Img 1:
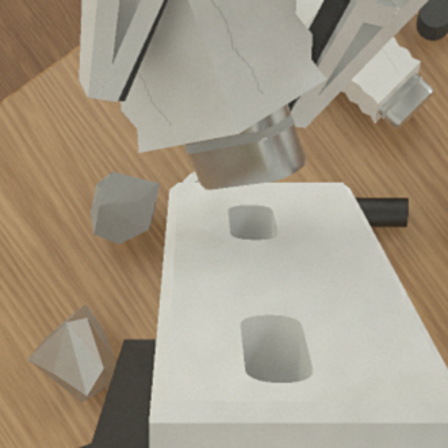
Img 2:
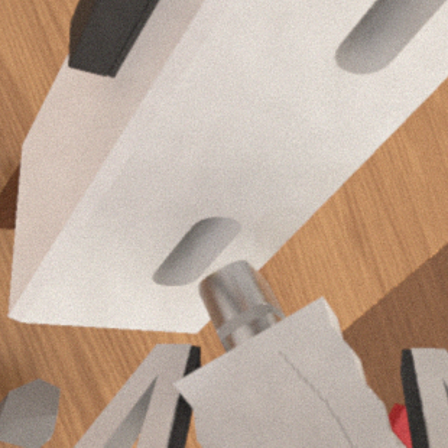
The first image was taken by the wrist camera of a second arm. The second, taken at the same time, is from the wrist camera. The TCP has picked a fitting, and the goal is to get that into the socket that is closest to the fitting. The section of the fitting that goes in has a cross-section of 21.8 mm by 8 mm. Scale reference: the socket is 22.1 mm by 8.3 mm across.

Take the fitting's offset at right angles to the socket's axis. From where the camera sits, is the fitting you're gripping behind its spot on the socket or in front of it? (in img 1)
In front

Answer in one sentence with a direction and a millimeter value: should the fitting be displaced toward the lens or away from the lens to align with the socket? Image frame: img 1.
It should be displaced 9.6 mm away from the lens.

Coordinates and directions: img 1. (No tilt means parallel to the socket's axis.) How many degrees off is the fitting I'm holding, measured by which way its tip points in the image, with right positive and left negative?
21.7°
